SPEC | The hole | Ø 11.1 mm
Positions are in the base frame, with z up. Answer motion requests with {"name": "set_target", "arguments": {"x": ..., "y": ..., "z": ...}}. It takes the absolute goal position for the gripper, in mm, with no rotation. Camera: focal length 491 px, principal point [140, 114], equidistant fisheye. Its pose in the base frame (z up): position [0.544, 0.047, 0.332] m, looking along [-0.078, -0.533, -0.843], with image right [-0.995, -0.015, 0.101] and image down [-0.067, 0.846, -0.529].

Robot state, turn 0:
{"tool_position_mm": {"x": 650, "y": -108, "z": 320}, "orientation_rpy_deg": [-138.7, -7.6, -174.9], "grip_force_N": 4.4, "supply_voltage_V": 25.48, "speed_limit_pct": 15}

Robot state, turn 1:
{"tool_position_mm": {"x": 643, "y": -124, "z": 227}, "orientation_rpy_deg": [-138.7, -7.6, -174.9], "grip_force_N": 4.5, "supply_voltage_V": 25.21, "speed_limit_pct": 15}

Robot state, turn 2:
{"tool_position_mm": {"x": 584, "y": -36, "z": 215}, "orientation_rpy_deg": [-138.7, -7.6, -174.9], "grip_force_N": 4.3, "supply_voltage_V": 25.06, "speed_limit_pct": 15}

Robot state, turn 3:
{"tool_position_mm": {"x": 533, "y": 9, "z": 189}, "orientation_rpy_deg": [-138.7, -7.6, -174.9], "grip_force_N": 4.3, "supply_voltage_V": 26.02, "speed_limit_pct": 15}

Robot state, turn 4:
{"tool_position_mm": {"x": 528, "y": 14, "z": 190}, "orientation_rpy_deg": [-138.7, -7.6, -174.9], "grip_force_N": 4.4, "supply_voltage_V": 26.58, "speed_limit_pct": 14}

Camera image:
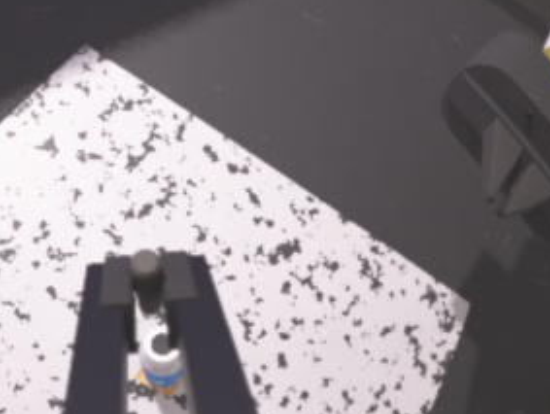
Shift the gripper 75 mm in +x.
{"name": "set_target", "arguments": {"x": 603, "y": 14, "z": 190}}
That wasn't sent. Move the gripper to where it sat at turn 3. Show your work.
Now at {"x": 528, "y": 14, "z": 190}
Move by {"x": 5, "y": -5, "z": -1}
x: 528 + 5 = 533
y: 14 - 5 = 9
z: 190 - 1 = 189
=> {"name": "set_target", "arguments": {"x": 533, "y": 9, "z": 189}}
